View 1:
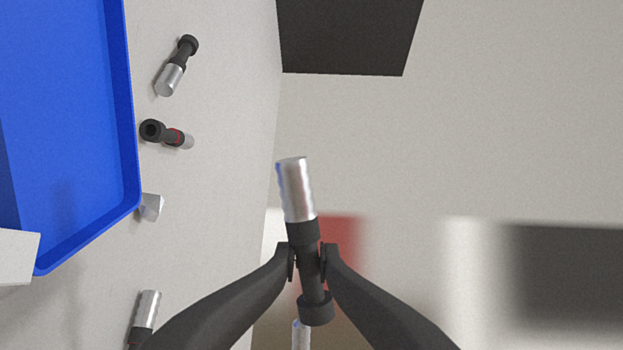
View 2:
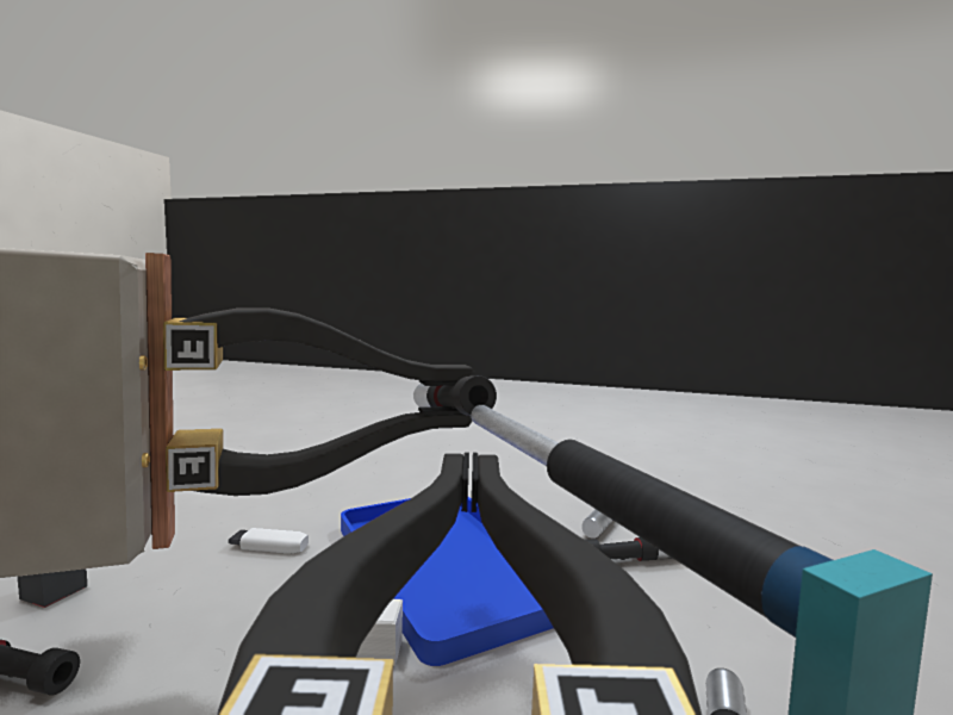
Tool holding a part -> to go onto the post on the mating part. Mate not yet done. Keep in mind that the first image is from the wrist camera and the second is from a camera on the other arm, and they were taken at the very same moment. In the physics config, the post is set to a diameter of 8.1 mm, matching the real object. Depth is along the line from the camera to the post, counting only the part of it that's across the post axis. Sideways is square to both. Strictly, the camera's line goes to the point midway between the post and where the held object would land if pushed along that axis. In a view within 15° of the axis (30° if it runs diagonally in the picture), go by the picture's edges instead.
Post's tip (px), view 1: (301, 319)
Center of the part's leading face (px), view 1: (317, 316)
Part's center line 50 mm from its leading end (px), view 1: (299, 208)
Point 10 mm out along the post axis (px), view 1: (302, 299)
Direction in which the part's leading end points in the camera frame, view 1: [0.16, 0.97, 0.18]
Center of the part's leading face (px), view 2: (478, 395)
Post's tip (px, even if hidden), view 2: (478, 413)
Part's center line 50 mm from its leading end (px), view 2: (438, 395)
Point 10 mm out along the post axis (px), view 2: (468, 408)
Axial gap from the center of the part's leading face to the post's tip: 0.16 cm
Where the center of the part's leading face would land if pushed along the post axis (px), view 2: (480, 396)
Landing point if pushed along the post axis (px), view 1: (317, 319)

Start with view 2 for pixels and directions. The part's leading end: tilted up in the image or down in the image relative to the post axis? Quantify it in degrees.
Up, 9°

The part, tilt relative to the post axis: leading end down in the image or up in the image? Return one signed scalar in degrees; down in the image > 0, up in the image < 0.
-9

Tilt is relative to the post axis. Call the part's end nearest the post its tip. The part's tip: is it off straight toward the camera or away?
Toward, by 6°.

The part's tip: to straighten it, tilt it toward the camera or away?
Away, by 6°.

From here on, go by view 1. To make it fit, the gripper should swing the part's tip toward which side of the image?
Left
